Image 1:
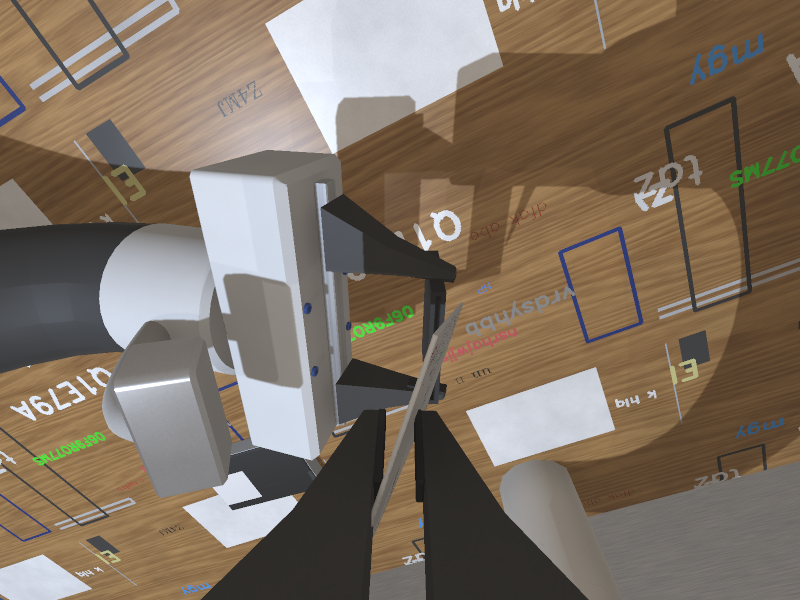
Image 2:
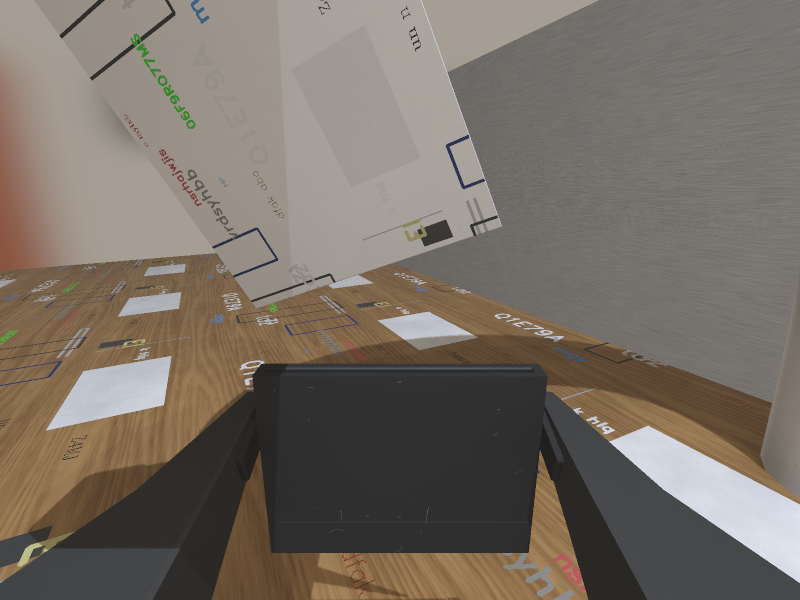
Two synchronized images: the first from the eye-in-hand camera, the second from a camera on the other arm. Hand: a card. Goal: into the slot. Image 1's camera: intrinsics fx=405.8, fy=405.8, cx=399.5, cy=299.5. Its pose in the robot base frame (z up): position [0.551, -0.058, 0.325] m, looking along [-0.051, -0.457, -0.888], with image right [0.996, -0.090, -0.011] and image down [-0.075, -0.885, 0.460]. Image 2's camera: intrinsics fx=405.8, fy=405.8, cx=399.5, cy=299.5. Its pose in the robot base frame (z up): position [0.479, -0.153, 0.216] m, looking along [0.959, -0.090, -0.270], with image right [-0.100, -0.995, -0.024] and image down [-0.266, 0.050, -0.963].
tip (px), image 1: (438, 369)
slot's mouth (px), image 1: (435, 352)
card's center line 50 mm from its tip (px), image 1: (417, 412)
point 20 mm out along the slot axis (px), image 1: (438, 383)
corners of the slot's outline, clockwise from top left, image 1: (436, 297), (440, 298), (433, 399), (430, 399)
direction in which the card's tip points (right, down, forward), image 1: [0.20, -0.06, 0.98]
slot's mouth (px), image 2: (399, 369)
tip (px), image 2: (363, 272)
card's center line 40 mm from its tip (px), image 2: (240, 51)
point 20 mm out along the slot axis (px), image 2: (399, 274)
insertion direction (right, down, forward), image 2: [0.00, 0.96, 0.27]
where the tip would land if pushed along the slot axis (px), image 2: (365, 370)
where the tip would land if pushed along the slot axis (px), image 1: (435, 339)
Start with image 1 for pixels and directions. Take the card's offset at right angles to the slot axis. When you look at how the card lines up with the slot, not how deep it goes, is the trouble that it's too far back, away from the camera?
No
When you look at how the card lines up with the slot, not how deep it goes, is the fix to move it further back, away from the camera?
Yes
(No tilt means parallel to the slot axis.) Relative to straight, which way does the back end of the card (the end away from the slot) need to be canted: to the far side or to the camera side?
Far side
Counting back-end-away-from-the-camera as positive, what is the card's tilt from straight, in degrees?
-27 degrees
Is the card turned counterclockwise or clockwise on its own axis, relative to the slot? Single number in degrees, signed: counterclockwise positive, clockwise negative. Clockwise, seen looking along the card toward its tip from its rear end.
-15
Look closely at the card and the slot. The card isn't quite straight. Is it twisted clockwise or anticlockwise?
clockwise
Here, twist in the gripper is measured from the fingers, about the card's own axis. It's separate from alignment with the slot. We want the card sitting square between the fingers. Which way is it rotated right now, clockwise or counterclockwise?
Right now it's rotated clockwise, by 18°.
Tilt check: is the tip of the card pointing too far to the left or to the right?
right
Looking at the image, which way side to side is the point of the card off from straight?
Right
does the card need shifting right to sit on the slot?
no
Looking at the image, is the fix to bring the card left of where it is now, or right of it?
The fix is to bring it left.
